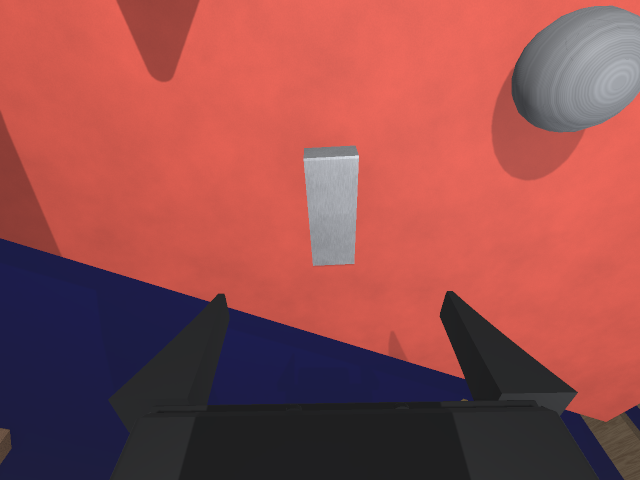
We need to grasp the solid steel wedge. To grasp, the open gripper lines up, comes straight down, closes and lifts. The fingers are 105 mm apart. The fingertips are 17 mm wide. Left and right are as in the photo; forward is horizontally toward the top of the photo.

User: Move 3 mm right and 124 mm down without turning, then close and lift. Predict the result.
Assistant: It's held firmly, and lifts cleanly.

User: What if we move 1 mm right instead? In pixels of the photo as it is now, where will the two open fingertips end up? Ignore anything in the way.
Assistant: [229, 305] and [445, 303]

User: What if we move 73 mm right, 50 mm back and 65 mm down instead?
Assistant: [356, 288] and [497, 287]

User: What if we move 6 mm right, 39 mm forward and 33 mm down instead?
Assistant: [240, 202] and [448, 201]

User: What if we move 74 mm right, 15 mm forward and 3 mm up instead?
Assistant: [384, 284] and [612, 281]

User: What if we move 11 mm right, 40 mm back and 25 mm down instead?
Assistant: [263, 322] and [433, 320]

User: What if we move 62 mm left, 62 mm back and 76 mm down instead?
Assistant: [180, 293] and [315, 292]

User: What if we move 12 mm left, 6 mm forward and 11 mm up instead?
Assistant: [192, 313] and [427, 311]

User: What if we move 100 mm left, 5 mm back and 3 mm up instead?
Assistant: [18, 320] and [237, 318]
